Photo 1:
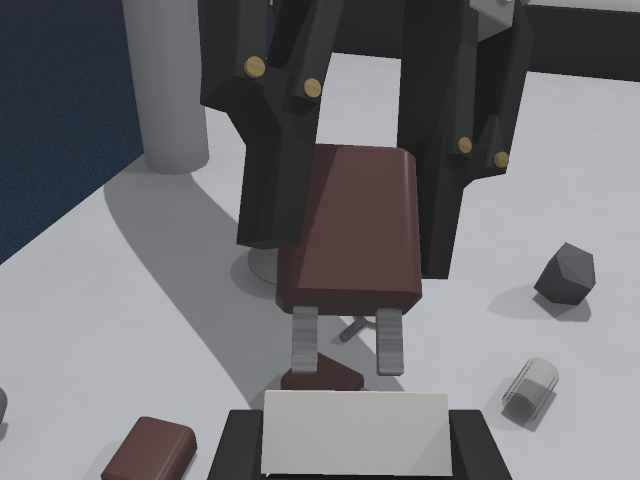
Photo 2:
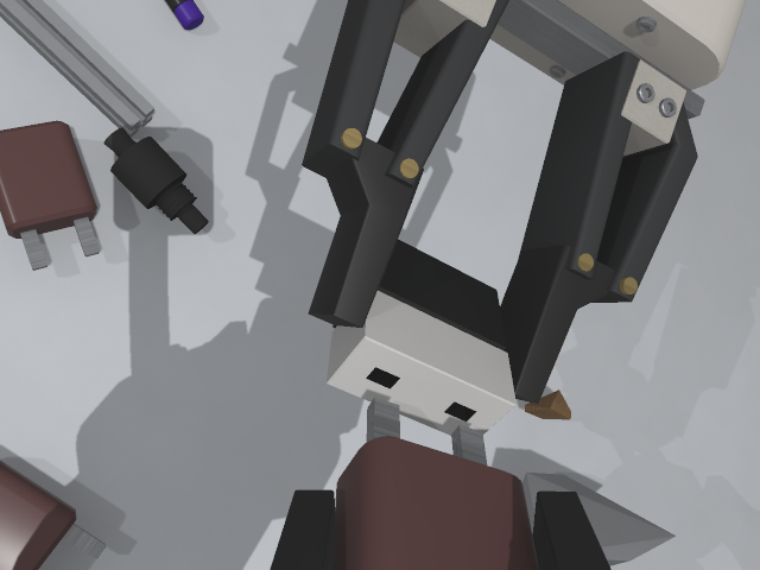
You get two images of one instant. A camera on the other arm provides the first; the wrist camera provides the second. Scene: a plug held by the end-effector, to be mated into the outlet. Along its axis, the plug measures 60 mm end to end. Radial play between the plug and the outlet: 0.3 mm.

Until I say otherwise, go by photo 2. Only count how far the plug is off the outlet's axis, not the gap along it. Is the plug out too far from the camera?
Yes
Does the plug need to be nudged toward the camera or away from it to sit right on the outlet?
Toward it
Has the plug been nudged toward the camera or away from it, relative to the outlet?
Away from it
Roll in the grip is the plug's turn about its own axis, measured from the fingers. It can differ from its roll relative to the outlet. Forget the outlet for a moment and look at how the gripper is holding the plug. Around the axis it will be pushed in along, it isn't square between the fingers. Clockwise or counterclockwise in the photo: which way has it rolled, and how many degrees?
clockwise, 26 degrees
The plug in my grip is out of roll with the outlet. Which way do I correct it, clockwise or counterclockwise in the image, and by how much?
Clockwise, by 6°.
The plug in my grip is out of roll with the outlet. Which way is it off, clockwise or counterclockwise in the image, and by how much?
Counterclockwise, by 6°.
